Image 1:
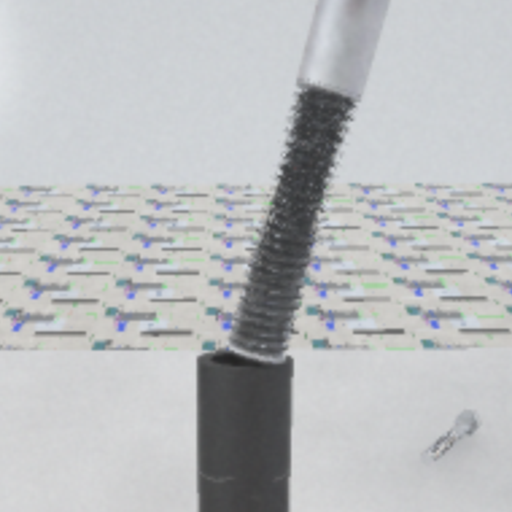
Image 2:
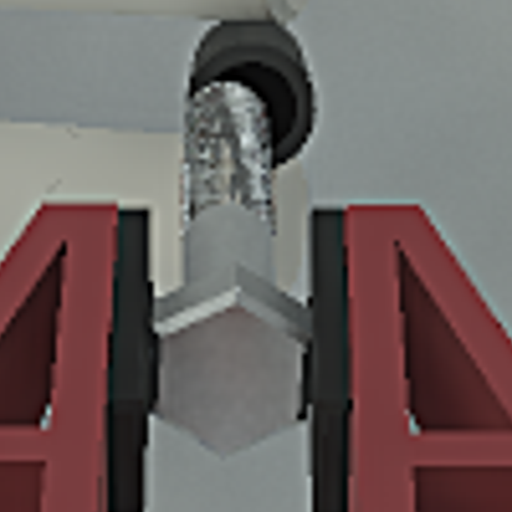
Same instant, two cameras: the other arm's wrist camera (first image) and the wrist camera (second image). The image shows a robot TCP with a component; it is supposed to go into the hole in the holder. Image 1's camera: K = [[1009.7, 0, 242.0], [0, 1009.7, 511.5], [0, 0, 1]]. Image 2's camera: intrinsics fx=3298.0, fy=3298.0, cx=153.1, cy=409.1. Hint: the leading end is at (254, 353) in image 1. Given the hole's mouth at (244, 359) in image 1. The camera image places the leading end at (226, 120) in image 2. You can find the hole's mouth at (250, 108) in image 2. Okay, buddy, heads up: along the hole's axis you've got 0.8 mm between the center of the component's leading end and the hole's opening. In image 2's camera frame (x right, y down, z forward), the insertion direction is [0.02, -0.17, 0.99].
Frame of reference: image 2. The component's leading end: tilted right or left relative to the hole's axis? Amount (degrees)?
left, 1°

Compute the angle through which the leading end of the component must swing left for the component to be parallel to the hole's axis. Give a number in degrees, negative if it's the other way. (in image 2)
-1
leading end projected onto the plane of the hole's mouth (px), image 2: (226, 119)
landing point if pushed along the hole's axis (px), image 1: (254, 362)

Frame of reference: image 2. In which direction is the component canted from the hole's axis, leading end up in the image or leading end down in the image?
up

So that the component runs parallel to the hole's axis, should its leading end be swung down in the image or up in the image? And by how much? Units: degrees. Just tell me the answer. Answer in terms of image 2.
down, 15°
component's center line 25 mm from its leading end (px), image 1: (334, 68)
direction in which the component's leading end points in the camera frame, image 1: [-0.27, 0.91, 0.32]
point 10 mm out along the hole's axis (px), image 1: (245, 249)
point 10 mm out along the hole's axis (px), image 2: (251, 120)
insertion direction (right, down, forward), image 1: [-0.01, 0.94, 0.35]
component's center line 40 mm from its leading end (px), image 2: (229, 352)

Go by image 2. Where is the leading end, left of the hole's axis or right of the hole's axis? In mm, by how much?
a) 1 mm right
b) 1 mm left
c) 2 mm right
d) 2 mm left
d

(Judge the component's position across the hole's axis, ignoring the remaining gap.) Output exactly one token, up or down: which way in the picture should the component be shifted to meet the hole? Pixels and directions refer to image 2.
up

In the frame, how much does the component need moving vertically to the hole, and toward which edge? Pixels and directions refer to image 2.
1 mm, toward the top edge

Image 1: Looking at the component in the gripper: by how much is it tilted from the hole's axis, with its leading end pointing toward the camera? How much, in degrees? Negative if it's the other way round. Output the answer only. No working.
1

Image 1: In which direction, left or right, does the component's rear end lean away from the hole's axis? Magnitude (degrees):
right, 15°

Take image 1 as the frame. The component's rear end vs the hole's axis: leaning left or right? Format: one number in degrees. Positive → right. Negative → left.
15
